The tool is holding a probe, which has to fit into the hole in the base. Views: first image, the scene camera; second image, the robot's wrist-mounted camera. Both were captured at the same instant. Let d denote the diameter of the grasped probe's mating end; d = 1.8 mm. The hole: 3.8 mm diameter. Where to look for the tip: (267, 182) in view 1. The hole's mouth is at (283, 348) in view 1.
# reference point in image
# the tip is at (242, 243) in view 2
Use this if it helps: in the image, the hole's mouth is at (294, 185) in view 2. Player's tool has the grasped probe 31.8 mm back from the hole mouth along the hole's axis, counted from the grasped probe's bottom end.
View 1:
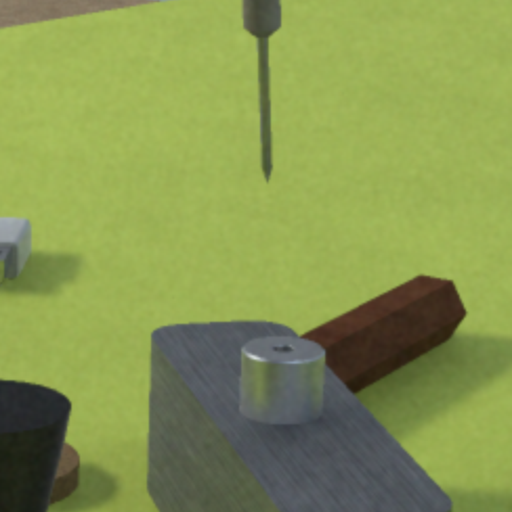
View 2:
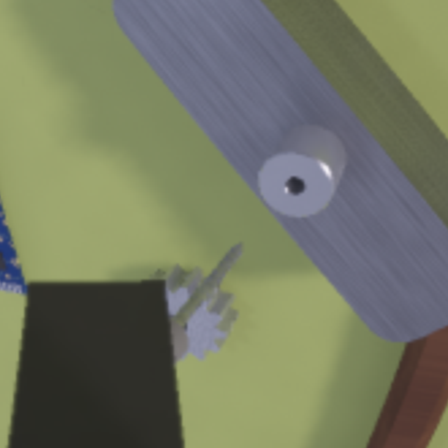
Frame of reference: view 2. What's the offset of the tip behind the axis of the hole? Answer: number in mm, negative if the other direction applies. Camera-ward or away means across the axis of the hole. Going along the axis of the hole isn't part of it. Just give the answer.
-8
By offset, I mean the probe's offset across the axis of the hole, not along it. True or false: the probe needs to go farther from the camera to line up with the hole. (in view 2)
True
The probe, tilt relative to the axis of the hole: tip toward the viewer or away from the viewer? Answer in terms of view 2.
away
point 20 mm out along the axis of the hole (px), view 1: (288, 238)
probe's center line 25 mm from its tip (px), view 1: (262, 42)
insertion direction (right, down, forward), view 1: [-0.04, 0.96, 0.26]
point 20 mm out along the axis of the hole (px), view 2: (262, 245)
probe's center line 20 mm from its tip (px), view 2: (190, 307)
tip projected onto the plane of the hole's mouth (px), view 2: (299, 146)
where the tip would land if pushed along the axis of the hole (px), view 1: (260, 361)
